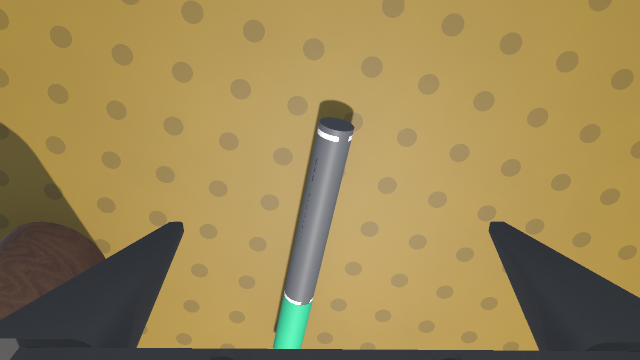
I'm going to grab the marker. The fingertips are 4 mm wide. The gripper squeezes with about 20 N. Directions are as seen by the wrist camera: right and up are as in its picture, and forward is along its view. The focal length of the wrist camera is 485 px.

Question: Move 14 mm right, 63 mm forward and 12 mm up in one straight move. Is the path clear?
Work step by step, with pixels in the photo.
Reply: Path of the gripper's tip: (334, 226) to (365, 181)
Height above the table: 106 mm to 44 mm
Nothing is in the way.
Answer: Yes

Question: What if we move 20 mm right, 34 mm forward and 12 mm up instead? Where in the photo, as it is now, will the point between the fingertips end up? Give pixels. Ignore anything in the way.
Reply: (391, 180)

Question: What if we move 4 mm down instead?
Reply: (334, 243)

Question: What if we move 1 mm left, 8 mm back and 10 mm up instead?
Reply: (332, 190)

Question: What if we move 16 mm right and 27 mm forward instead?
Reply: (382, 218)

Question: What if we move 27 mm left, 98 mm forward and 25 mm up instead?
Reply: (270, 151)

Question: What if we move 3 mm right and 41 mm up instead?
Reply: (345, 69)

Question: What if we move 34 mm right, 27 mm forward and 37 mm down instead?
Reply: (437, 335)

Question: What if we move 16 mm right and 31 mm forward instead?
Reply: (381, 217)
